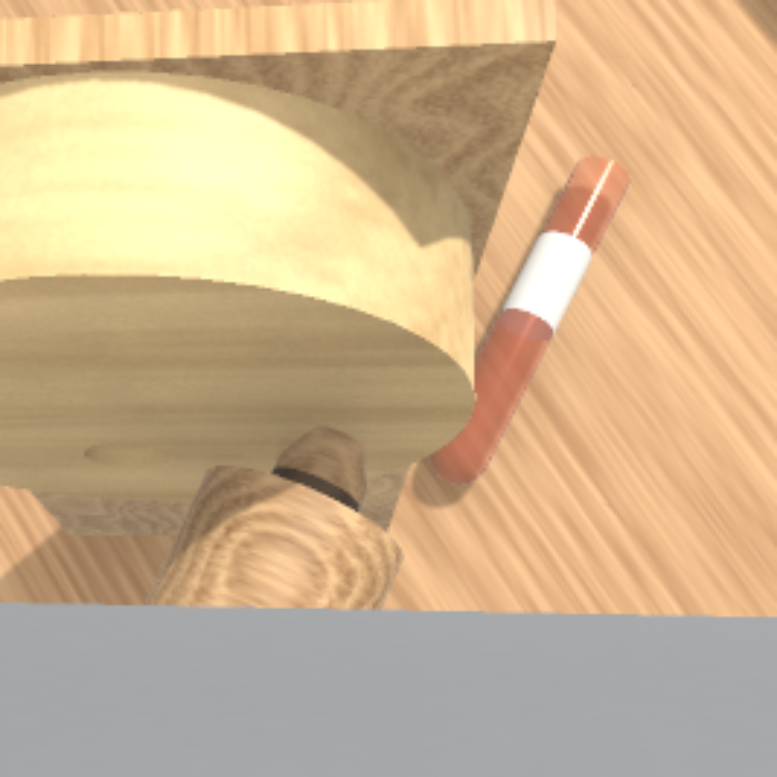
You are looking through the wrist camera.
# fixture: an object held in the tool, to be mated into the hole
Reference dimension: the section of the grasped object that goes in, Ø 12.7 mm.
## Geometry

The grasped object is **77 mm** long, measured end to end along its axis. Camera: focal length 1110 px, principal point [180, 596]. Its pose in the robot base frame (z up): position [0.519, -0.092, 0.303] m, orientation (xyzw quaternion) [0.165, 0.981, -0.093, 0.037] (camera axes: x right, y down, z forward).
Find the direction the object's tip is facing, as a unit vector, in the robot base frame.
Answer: [-0.69, -0.73, -0.03]
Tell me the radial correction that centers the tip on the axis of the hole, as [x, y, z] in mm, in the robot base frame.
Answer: [28.6, -10.5, -11.8]
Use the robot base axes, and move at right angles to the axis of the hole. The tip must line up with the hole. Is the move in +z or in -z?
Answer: -z
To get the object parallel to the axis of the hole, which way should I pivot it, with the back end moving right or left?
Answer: right
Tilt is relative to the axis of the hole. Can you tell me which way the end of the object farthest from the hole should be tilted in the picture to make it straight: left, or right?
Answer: Right
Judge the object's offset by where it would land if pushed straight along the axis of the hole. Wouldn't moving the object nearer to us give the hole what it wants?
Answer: No
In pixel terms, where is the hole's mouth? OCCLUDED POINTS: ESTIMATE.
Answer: [127, 455]
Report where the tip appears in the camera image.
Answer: [338, 440]
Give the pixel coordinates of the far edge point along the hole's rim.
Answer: [131, 468]
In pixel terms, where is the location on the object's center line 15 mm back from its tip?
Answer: [293, 539]
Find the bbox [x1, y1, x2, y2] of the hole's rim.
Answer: [84, 442, 170, 467]
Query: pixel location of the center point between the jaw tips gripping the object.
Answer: [225, 675]
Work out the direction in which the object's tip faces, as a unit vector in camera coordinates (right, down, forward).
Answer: [0.42, -0.90, 0.14]
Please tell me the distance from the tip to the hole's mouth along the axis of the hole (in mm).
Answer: 1.7
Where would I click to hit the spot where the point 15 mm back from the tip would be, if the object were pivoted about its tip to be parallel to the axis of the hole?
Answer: [338, 549]
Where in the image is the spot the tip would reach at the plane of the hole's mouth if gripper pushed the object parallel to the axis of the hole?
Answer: [338, 428]
